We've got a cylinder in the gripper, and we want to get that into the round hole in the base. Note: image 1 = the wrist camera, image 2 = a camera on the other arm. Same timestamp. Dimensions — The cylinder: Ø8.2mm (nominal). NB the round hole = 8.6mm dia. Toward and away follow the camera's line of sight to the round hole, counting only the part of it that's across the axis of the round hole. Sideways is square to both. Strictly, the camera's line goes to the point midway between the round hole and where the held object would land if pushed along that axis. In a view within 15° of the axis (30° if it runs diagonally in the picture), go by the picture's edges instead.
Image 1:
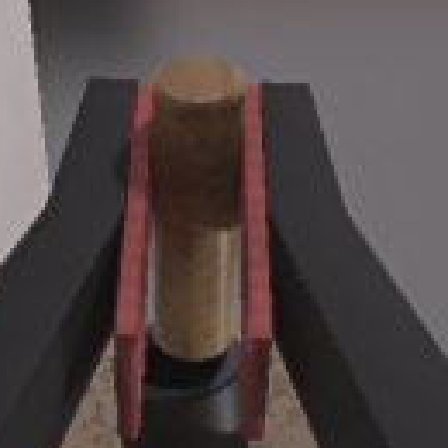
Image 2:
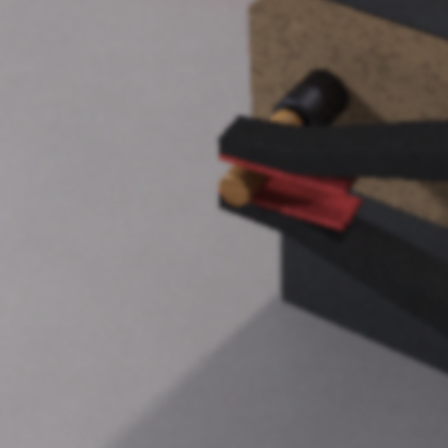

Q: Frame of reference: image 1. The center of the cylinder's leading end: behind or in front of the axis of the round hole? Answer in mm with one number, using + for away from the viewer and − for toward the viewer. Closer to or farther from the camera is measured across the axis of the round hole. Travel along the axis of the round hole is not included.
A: -0.2
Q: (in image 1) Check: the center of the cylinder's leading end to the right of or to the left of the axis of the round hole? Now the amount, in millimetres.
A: right, 1.8 mm
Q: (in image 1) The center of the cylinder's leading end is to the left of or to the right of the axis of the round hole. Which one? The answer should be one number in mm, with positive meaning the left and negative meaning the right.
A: -1.8
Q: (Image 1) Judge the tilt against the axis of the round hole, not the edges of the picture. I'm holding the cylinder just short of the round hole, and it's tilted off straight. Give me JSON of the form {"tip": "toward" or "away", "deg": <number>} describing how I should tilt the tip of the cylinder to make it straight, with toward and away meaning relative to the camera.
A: {"tip": "toward", "deg": 9}
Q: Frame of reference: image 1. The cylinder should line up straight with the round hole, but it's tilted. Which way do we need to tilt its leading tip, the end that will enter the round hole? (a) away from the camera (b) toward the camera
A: b
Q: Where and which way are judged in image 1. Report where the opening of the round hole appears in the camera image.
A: (177, 356)
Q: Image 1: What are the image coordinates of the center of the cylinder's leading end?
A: (193, 333)
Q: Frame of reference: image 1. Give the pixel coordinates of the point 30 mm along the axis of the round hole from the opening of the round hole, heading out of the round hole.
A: (153, 98)
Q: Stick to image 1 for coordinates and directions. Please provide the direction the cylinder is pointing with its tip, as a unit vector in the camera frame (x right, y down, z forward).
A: [-0.01, 0.80, 0.61]
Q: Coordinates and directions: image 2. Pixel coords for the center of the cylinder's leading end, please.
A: (288, 124)
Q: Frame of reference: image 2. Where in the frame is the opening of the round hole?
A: (294, 123)
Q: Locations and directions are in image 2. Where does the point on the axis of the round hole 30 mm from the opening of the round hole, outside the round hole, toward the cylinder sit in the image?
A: (227, 189)
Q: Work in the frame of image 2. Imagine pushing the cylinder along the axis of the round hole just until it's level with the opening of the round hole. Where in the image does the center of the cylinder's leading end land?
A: (294, 118)
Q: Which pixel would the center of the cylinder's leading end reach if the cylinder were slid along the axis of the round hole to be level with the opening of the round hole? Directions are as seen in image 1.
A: (194, 356)
